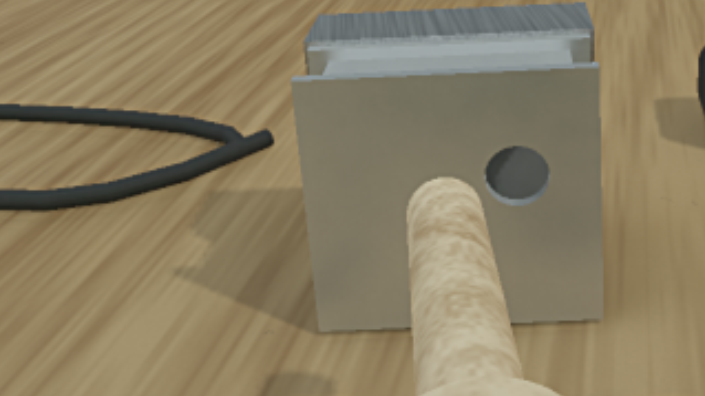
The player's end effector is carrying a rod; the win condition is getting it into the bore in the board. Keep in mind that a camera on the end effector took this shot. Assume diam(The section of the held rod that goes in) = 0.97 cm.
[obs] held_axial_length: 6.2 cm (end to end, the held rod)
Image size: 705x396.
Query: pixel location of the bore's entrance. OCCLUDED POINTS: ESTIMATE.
(517, 176)
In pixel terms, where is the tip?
(444, 212)
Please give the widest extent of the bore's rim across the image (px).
65
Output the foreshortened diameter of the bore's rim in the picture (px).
59
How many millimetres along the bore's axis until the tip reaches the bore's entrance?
29 mm
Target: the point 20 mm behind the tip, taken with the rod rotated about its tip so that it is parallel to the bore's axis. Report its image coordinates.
(436, 301)
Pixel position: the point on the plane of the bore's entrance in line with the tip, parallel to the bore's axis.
(452, 122)
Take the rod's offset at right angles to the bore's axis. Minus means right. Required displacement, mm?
-10 mm
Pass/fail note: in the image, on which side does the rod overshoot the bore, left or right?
Left
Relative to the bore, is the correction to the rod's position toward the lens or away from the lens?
Away from the lens
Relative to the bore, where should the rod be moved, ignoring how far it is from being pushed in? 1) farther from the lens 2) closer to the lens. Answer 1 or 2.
1
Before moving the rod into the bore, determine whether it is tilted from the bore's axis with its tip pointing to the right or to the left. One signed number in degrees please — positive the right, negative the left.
-5.7
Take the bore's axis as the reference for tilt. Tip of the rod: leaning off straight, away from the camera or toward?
Away
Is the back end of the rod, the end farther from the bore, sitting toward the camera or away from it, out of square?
Toward the camera
